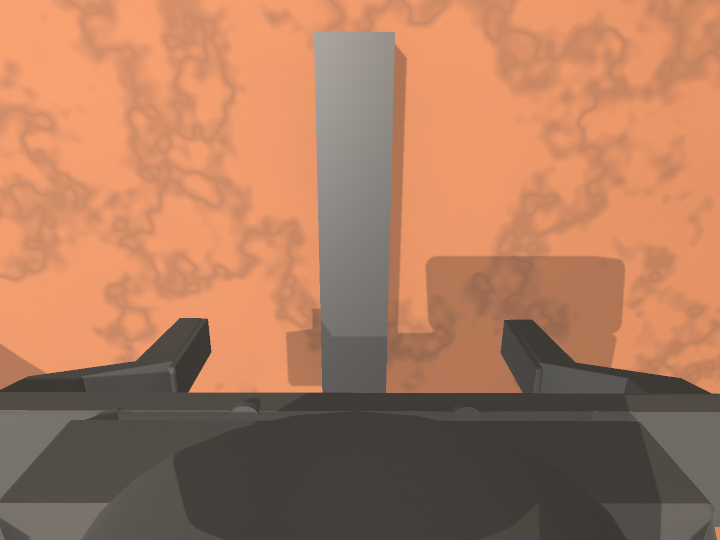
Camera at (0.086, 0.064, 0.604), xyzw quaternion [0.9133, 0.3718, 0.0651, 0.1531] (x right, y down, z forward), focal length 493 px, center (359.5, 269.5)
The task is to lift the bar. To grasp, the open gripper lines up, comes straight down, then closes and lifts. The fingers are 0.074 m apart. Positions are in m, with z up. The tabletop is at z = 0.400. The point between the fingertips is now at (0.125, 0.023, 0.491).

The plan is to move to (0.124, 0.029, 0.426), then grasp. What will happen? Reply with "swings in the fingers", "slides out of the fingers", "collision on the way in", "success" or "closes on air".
closes on air

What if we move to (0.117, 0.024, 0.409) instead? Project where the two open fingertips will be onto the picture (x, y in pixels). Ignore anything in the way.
(251, 229) and (433, 230)
